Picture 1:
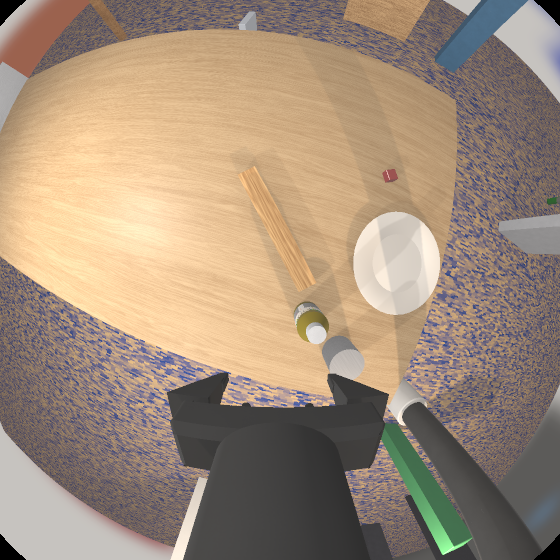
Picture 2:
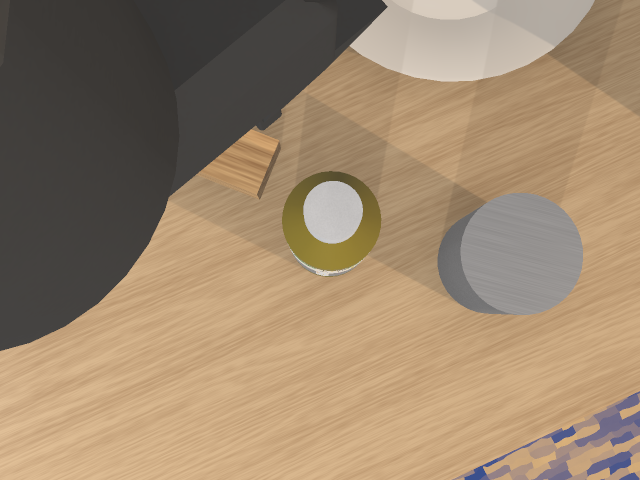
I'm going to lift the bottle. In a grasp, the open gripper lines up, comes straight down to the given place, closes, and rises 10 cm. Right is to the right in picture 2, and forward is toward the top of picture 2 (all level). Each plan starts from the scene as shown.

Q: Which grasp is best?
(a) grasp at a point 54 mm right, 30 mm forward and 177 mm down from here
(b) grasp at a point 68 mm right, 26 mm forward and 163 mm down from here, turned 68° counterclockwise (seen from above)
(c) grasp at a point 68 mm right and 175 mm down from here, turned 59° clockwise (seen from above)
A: (a)

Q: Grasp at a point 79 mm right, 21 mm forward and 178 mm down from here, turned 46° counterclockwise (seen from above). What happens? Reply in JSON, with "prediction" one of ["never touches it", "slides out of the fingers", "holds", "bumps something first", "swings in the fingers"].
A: {"prediction": "never touches it"}

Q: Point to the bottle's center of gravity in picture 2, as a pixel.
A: [330, 227]

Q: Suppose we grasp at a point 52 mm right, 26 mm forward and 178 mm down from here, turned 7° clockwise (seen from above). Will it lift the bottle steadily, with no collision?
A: Yes.

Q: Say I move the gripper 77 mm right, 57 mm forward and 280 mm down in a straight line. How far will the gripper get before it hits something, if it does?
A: About 215 mm

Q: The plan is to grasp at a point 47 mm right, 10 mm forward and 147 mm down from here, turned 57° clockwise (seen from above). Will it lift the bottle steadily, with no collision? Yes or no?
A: No
